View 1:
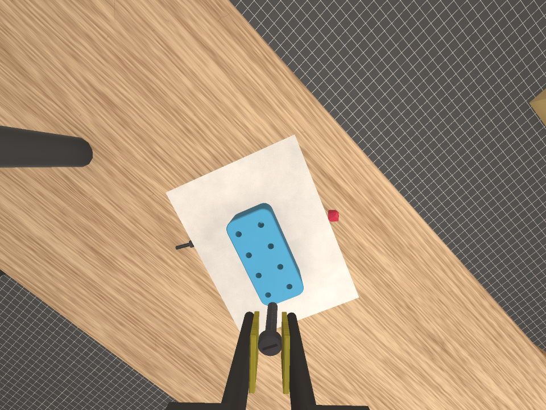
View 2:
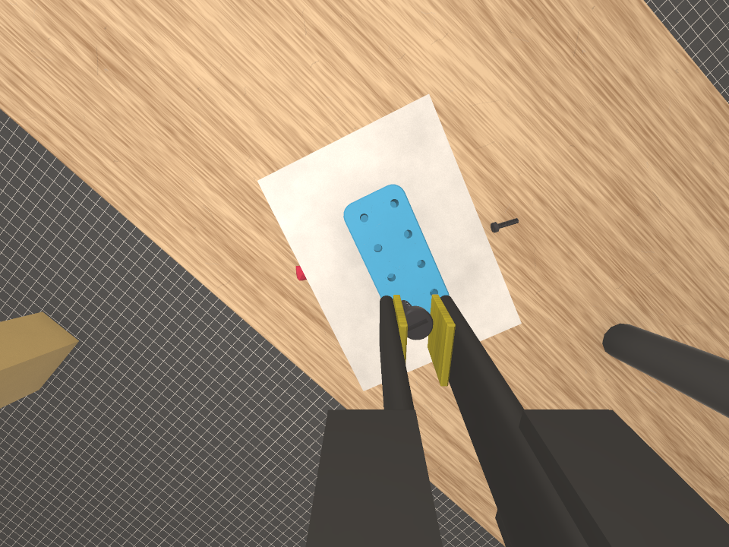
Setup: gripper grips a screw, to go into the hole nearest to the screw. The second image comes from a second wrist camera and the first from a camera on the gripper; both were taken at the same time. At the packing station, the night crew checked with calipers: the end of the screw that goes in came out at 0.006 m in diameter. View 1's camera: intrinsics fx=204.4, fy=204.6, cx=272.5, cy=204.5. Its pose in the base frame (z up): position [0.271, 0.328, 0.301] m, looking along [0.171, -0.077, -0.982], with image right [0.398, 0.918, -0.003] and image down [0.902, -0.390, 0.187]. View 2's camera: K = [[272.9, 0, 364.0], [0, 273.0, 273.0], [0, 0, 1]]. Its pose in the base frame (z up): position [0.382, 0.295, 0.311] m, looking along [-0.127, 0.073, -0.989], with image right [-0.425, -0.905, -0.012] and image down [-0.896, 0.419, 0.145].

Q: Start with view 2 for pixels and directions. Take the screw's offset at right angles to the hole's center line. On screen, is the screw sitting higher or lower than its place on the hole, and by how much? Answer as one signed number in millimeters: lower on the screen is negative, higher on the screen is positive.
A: +1.4 mm
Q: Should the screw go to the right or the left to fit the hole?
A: It should go to the right.
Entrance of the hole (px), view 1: (270, 246)
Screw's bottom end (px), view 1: (272, 306)
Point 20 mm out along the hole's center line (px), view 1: (270, 254)
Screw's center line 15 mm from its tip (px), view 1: (271, 326)
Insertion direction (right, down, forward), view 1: [0.00, -0.19, 0.98]
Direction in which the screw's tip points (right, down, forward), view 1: [0.05, -0.22, 0.97]
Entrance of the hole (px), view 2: (391, 277)
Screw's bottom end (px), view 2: (403, 306)
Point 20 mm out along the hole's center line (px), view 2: (394, 282)
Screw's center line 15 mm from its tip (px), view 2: (410, 315)
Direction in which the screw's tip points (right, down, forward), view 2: [-0.03, -0.11, 0.99]
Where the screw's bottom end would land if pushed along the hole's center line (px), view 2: (388, 275)
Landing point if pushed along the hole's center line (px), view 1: (273, 247)
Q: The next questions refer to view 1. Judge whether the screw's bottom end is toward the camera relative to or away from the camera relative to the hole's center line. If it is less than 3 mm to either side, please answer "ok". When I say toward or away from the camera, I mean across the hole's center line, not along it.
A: ok
